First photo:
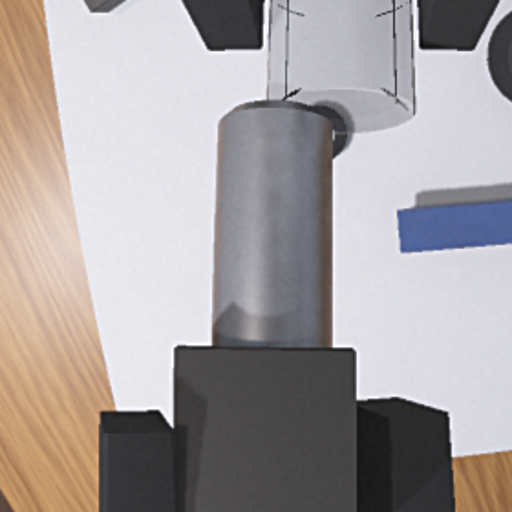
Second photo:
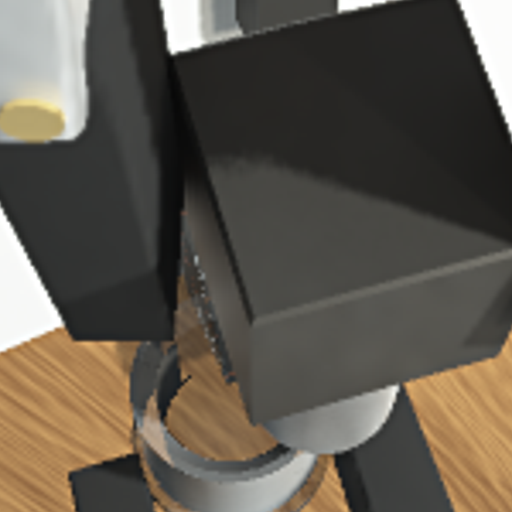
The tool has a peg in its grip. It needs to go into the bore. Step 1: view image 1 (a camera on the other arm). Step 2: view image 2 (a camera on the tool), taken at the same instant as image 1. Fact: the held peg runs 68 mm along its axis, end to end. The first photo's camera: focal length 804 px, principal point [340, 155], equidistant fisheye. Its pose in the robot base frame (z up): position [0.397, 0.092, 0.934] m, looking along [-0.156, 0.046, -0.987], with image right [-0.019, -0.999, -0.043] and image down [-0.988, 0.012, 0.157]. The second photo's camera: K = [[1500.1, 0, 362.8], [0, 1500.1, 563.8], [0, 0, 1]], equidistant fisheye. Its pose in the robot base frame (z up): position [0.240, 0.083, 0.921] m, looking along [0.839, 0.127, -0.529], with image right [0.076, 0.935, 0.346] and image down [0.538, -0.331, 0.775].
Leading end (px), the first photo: [275, 114]
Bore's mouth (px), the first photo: [340, 112]
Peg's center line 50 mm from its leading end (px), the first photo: [271, 426]
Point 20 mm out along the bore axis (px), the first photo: [340, 229]
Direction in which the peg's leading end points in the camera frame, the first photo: [0.00, -0.97, 0.26]
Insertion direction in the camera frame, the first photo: [0.00, -0.97, 0.26]
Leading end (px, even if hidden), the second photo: [320, 385]
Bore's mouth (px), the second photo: [229, 384]
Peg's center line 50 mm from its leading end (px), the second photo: [343, 229]
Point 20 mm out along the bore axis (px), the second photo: [227, 332]
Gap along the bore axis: 1.5 mm
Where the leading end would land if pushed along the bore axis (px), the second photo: [319, 388]
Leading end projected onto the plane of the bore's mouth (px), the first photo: [276, 105]
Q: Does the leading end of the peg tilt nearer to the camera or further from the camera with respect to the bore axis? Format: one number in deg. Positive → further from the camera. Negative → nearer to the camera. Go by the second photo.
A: 0
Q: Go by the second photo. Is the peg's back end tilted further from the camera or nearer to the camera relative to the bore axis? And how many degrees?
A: 0 degrees
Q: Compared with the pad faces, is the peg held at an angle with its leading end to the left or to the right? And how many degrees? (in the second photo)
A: Left, 3 degrees
